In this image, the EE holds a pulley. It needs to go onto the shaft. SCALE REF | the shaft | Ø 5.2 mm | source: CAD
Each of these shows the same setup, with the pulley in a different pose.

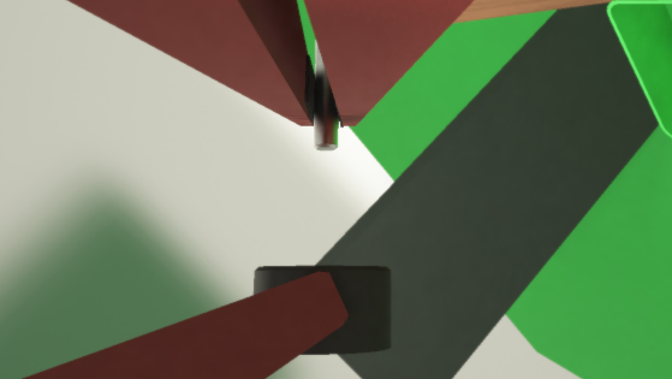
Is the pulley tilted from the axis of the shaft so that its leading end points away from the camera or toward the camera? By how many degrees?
0 degrees
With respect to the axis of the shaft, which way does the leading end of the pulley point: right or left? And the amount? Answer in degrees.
0 degrees
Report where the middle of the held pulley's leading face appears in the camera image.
(323, 266)

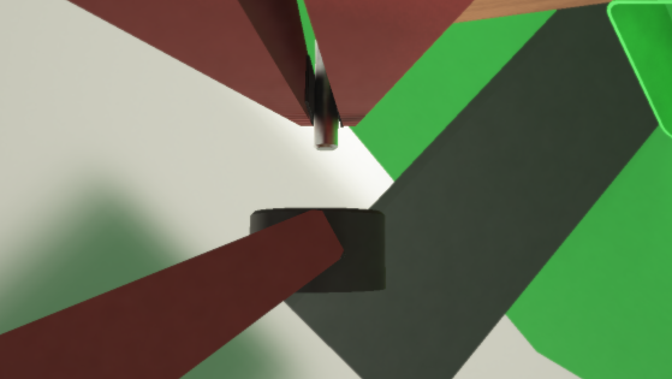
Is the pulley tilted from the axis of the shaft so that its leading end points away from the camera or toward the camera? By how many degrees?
2 degrees toward
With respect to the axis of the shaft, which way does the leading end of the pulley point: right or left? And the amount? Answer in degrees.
0 degrees
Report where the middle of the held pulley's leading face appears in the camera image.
(318, 212)

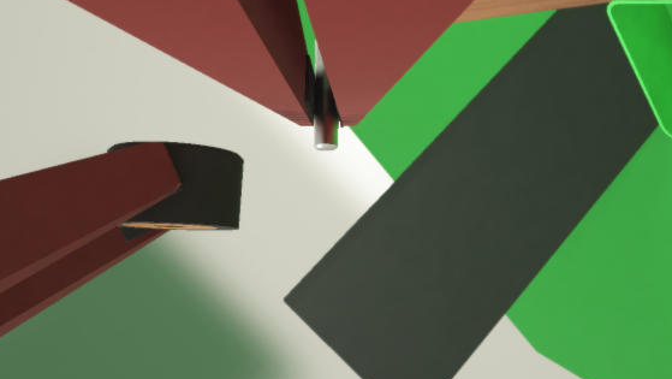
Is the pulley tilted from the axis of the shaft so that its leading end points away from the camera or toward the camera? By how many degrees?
1 degree toward
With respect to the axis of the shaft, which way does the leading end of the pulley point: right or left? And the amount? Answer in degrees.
1 degree right
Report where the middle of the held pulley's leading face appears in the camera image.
(177, 152)

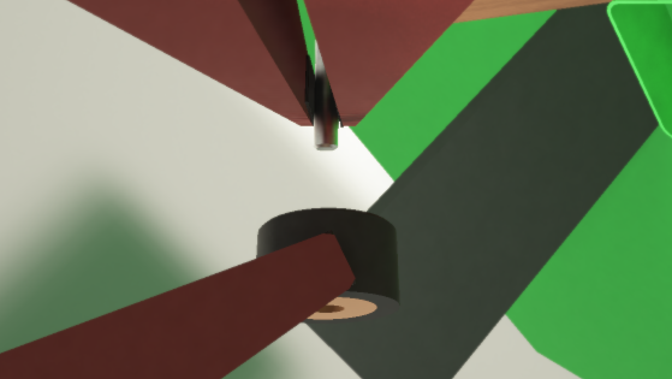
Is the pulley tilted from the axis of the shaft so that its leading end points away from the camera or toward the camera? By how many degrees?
15 degrees away
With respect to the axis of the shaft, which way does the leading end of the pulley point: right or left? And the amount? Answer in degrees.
1 degree left
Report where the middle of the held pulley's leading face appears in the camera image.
(327, 230)

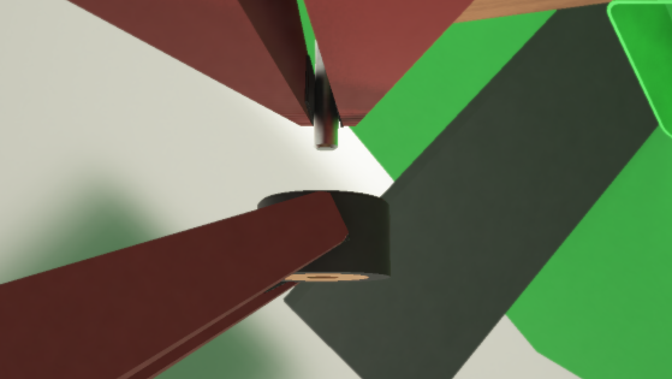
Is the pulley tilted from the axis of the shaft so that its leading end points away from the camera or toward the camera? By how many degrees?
4 degrees away
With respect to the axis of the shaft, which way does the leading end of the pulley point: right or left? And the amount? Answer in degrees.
0 degrees
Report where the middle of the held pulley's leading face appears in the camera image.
(324, 202)

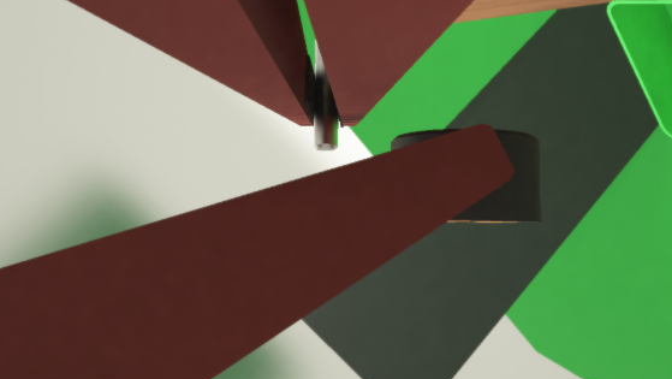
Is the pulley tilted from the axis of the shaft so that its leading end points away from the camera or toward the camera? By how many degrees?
4 degrees toward
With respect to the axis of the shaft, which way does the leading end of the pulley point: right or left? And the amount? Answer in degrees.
1 degree right
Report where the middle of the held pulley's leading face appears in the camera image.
(463, 139)

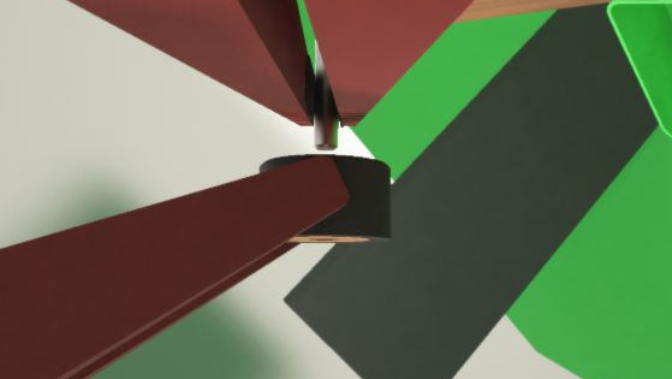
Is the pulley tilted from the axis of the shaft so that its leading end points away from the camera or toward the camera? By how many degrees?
0 degrees
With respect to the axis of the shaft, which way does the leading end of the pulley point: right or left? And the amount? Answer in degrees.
0 degrees
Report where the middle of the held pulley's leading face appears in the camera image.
(325, 165)

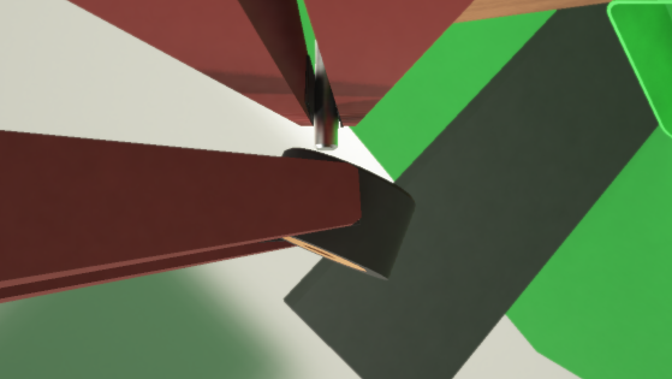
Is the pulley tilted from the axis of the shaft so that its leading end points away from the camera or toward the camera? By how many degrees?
1 degree away
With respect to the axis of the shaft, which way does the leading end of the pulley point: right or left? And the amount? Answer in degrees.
22 degrees right
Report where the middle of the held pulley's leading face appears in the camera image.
(351, 176)
